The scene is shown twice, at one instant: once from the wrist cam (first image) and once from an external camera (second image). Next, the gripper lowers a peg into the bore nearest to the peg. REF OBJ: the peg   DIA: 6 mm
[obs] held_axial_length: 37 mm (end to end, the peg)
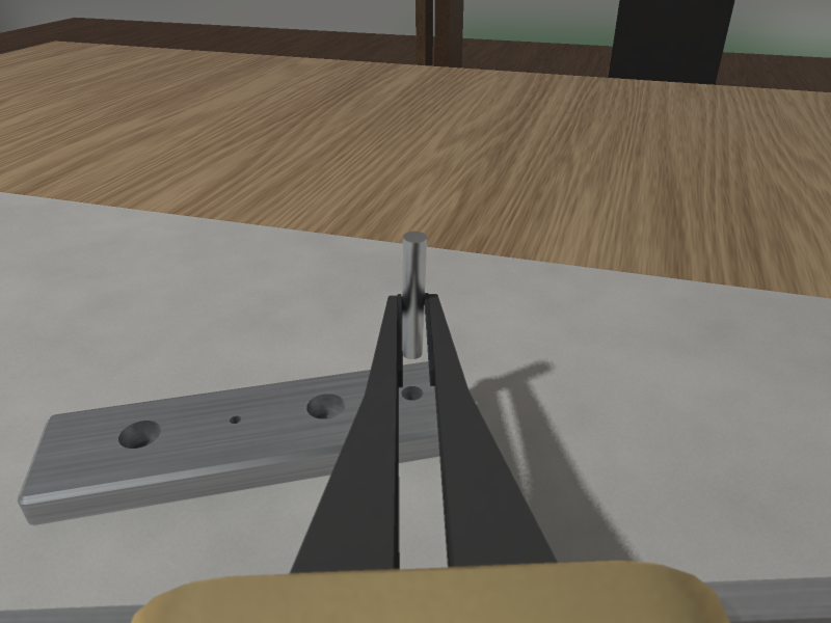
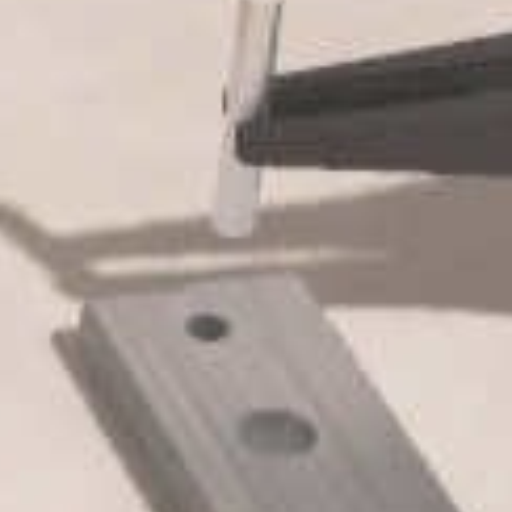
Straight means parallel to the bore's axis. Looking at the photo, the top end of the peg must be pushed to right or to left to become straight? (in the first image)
left

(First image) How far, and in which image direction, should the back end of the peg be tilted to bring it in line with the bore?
2° to the left

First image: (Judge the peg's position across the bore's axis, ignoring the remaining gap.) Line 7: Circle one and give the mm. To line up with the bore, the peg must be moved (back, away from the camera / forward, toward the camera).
Back, away from the camera, 3 mm

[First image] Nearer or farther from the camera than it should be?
nearer

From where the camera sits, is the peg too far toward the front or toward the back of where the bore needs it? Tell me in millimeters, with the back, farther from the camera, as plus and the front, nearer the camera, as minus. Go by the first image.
-3 mm

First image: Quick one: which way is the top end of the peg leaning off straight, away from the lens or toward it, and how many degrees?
Toward the lens, 3°

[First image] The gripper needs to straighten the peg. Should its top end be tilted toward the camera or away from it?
away

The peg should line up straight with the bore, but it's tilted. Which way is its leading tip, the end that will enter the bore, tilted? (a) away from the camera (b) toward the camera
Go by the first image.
a
